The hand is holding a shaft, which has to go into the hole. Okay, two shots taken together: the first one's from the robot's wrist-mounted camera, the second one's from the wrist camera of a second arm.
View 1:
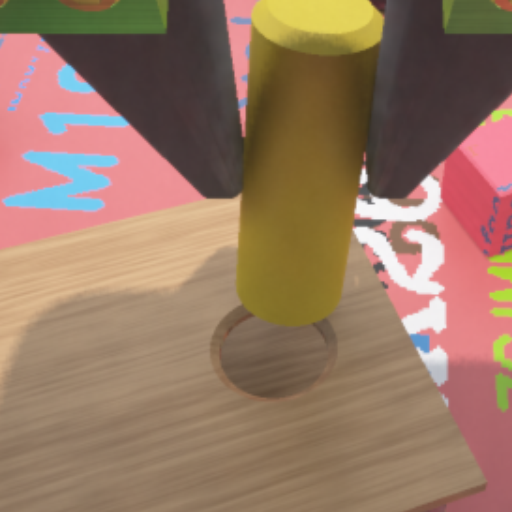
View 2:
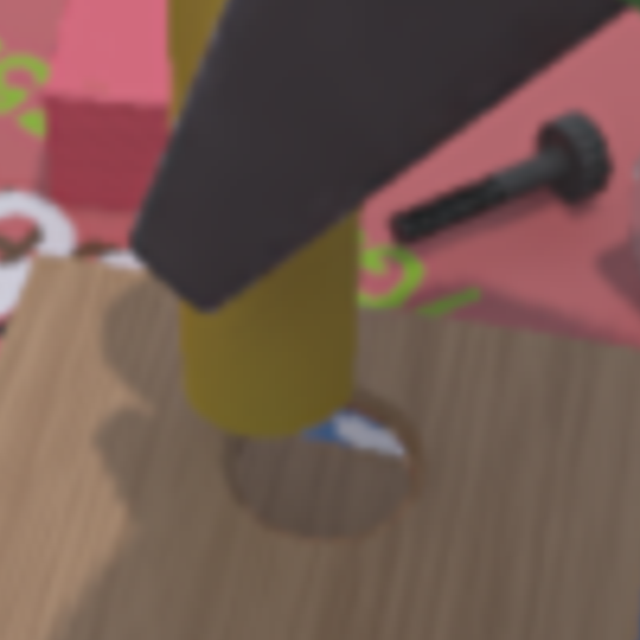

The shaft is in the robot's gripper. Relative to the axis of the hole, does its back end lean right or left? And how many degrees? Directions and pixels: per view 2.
Left, 2°
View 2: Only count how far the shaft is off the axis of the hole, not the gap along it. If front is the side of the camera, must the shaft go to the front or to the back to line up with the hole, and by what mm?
To the front, 6.1 mm.
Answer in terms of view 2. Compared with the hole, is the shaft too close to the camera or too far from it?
Too far
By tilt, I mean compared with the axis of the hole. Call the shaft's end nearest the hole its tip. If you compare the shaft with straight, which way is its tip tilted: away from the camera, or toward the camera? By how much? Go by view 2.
Toward the camera, 7 degrees
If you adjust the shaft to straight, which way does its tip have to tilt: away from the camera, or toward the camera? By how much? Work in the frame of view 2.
Away from the camera, 7 degrees
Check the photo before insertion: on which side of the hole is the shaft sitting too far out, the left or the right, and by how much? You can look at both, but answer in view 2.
The left, 6.5 mm
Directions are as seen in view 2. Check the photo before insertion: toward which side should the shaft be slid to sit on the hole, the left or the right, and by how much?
The right, 6.5 mm
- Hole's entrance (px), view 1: (273, 346)
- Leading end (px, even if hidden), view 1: (288, 294)
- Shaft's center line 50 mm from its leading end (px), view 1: (315, 47)
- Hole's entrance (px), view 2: (324, 460)
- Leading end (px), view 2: (268, 390)
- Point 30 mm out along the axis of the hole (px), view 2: (340, 267)
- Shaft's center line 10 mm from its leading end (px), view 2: (268, 320)
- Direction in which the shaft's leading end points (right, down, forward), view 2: [0.05, 0.66, 0.75]
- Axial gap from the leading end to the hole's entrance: 3.8 mm
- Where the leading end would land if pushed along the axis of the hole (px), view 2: (267, 413)
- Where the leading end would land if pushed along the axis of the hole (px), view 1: (288, 307)
